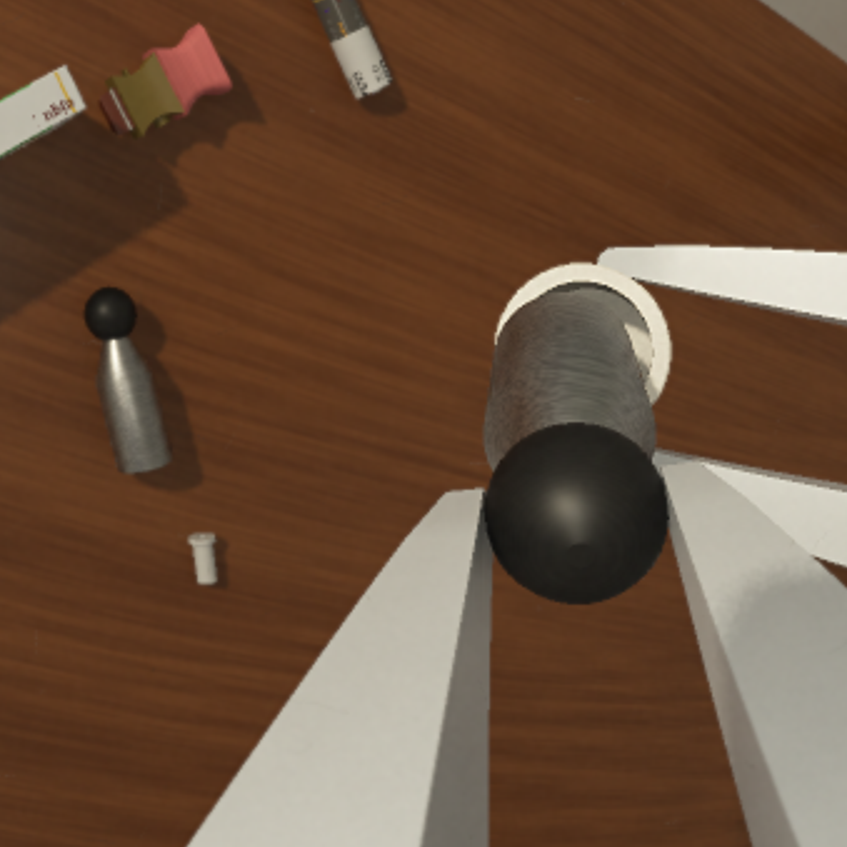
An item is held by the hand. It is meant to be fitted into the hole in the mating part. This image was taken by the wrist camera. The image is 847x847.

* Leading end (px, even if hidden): (563, 359)
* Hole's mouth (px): (582, 351)
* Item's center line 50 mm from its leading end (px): (573, 475)
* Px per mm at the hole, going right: 5.7
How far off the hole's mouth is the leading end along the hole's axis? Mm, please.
Can't tell exactly when looking along the axis: about 0 to 11 mm. A side view would help.
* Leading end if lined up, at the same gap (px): (580, 351)
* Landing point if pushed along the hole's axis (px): (565, 359)
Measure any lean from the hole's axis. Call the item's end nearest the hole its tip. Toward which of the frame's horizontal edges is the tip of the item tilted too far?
Toward the top edge
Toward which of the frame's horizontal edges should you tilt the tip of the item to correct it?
Toward the bottom edge
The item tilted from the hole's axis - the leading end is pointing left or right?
Left
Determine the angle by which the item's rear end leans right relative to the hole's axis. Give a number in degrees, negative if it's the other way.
5.8
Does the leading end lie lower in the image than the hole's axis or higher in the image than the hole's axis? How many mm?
Lower, 1.5 mm
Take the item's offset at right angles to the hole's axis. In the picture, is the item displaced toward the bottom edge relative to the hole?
Yes
